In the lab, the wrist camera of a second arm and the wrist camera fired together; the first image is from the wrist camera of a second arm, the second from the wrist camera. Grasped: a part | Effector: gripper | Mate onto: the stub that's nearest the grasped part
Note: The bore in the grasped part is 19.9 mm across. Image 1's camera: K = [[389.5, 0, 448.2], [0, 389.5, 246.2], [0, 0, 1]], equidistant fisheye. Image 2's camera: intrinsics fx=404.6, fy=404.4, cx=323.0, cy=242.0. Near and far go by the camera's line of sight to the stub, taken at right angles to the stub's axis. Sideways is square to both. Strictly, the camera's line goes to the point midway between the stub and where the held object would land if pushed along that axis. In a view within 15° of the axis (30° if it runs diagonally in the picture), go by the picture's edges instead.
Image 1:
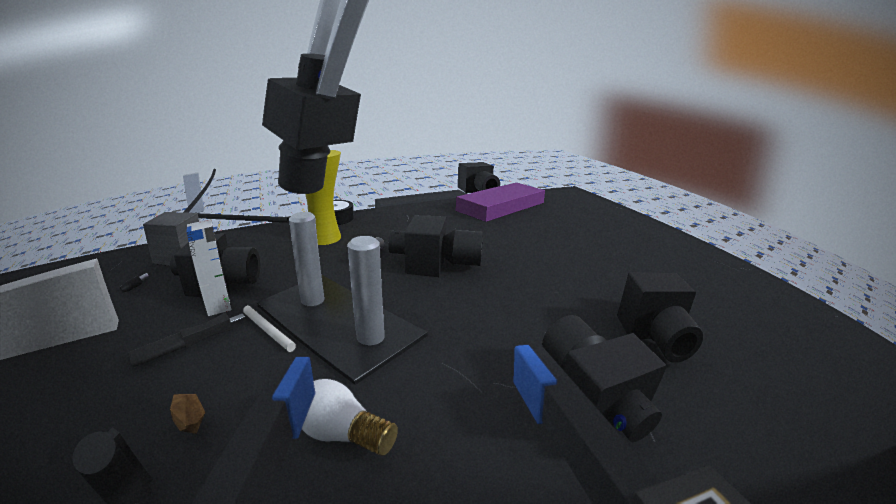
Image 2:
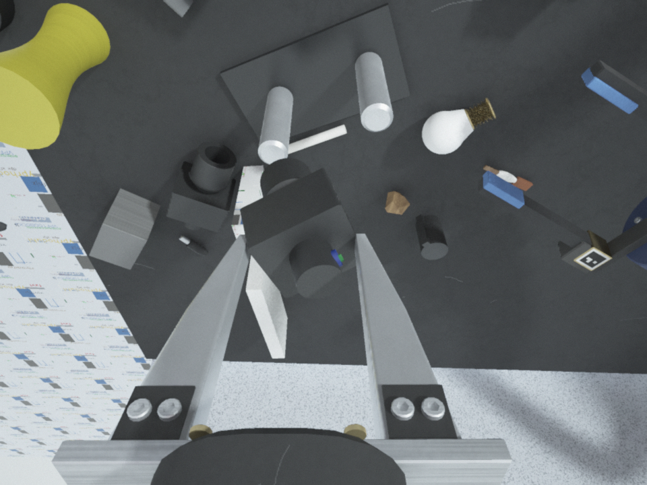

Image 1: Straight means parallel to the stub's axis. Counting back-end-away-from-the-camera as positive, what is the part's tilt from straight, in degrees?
-13 degrees

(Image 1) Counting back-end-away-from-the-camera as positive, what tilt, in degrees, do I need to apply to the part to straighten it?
13 degrees

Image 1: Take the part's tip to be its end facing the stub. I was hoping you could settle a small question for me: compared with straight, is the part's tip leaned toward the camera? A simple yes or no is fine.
No

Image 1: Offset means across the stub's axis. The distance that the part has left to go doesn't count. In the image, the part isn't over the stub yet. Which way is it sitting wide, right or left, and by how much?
Right, 1 mm

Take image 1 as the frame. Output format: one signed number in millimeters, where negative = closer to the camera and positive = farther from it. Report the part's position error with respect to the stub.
-10

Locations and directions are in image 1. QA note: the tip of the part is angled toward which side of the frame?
Left
